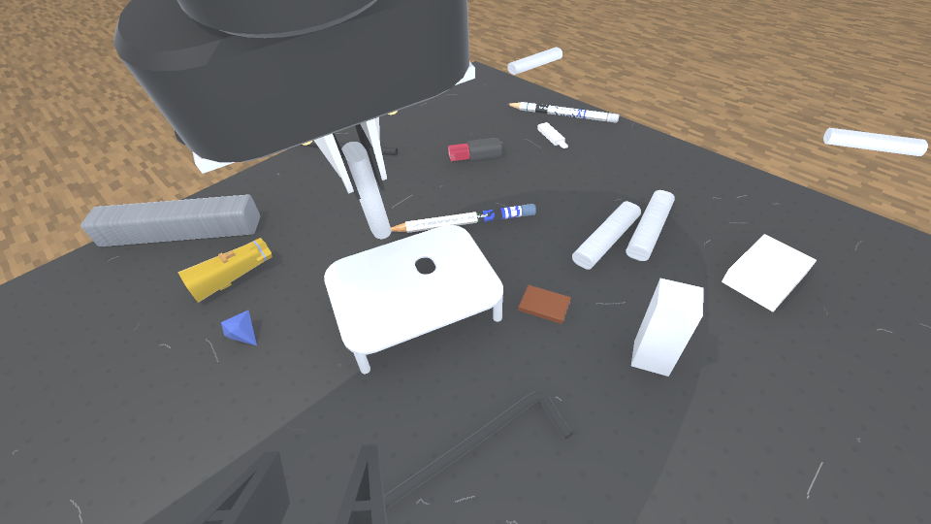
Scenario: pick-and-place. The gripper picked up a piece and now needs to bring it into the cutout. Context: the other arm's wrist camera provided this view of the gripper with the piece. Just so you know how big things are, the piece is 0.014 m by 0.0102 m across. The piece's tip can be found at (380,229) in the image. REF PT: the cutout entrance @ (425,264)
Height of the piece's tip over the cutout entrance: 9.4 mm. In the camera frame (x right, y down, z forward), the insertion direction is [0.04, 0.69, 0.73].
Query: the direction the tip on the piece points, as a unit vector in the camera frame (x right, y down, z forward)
[0.04, 0.52, 0.85]
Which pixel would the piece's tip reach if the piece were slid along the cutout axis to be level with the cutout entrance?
(383,241)
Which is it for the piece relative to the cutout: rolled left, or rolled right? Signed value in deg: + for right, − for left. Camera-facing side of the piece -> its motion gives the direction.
8.9
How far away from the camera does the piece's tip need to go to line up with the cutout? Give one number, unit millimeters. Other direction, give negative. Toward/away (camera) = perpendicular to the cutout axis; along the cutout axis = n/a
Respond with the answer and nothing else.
-24.6
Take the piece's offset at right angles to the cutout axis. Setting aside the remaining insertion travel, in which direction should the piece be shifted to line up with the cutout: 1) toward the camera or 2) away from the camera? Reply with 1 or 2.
1
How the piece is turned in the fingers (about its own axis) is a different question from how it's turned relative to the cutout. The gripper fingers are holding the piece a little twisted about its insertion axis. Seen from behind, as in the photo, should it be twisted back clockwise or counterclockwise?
Clockwise
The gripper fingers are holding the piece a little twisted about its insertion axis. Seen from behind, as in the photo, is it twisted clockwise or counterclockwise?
Counterclockwise
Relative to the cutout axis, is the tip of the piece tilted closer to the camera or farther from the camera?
Farther
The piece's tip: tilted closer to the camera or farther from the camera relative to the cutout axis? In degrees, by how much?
11.3 degrees farther
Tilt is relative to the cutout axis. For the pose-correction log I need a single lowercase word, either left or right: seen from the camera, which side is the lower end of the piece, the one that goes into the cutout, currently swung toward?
right
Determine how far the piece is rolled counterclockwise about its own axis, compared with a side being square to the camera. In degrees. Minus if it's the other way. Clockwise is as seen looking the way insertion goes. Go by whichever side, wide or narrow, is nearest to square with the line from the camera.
12.6
